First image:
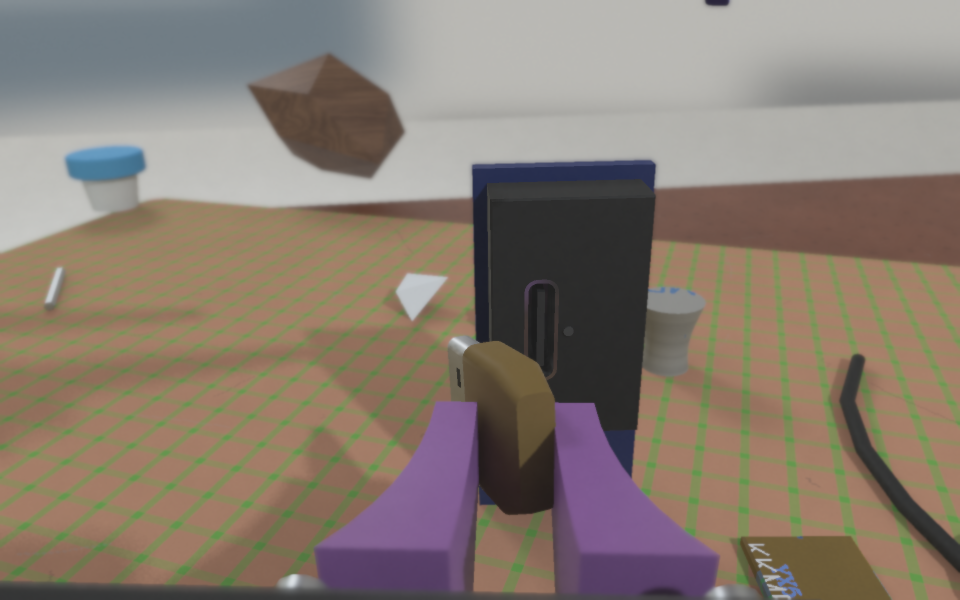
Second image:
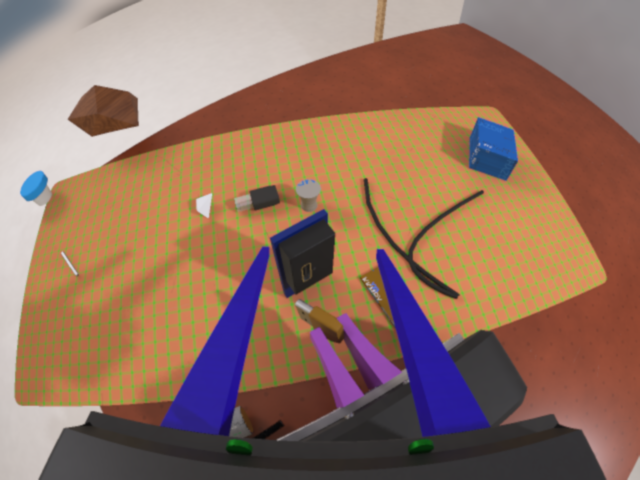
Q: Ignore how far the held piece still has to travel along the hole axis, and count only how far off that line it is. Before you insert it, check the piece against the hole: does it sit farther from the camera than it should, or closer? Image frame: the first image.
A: Farther
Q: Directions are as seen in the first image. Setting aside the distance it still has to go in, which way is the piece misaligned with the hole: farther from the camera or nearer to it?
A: Farther
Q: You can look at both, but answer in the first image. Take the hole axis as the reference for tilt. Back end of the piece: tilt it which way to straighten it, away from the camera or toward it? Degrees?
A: Away from the camera, 10°
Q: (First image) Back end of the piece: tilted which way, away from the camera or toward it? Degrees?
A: Toward the camera, 10°
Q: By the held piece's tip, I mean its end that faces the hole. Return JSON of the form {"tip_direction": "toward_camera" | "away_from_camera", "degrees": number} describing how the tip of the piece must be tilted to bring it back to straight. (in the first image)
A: {"tip_direction": "toward_camera", "degrees": 10}
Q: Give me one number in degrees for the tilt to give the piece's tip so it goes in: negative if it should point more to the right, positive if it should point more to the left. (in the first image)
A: -21°
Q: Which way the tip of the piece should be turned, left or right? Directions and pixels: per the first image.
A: It should be turned to the right.
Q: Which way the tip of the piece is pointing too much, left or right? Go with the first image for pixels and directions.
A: It points too much to the left.
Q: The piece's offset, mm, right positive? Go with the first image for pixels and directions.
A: -15.9 mm
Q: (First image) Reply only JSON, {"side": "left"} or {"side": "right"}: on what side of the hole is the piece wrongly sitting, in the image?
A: {"side": "left"}
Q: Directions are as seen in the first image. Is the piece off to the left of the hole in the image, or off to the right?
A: It's off to the left.
